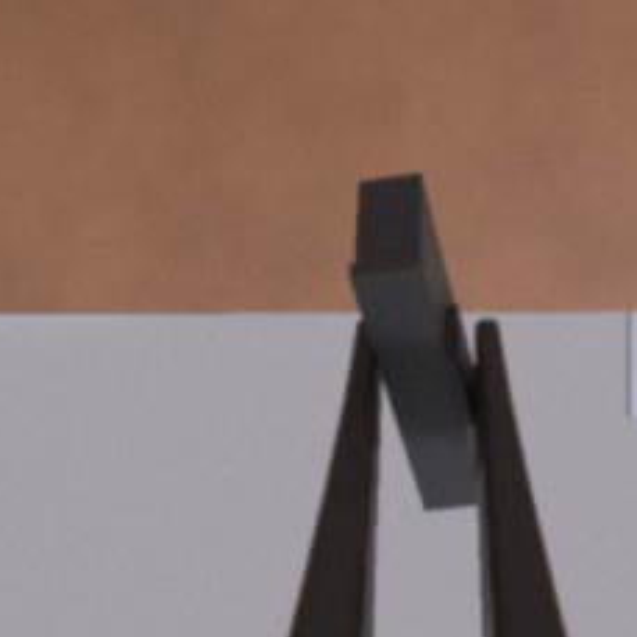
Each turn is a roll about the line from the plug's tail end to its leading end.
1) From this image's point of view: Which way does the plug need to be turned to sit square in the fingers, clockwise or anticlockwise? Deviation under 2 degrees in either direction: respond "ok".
clockwise

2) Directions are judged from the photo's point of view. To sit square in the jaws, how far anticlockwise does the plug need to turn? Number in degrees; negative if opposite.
-11

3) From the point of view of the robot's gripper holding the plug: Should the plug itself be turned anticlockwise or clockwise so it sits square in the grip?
clockwise

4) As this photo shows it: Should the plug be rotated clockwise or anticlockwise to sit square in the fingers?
clockwise

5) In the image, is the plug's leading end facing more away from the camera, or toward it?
away
